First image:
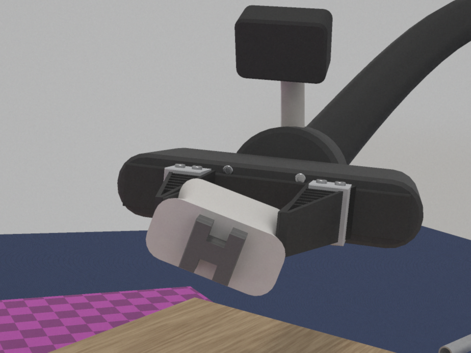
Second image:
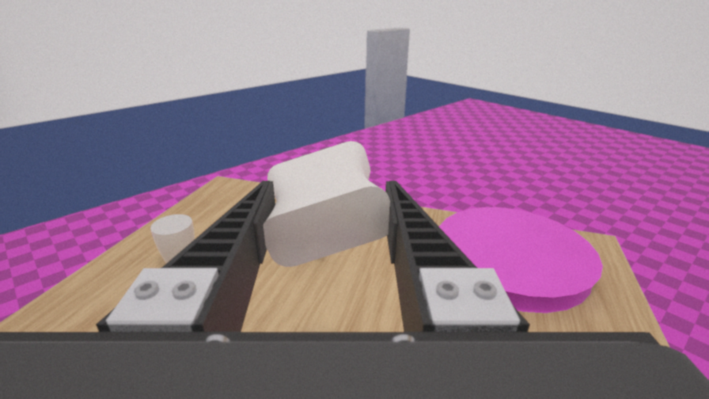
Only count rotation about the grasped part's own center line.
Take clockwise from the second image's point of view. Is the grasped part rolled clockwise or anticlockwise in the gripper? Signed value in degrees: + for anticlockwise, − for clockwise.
16
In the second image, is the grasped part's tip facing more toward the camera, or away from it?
away
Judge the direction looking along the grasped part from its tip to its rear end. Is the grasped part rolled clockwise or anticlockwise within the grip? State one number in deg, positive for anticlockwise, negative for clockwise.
-16
